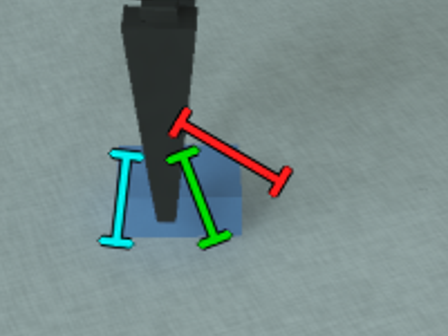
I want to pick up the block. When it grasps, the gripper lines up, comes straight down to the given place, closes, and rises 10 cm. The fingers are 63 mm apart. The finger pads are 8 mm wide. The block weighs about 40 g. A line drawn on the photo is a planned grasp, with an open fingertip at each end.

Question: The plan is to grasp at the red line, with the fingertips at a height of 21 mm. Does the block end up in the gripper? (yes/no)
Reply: no
